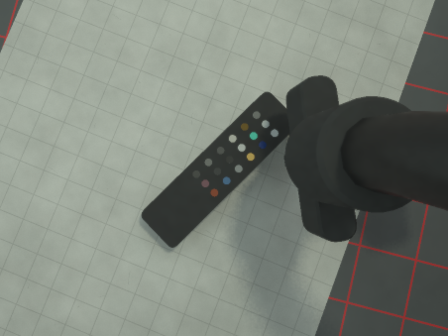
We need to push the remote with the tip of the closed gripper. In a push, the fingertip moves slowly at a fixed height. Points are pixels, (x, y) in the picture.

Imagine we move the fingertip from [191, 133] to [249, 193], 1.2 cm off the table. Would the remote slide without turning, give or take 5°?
No
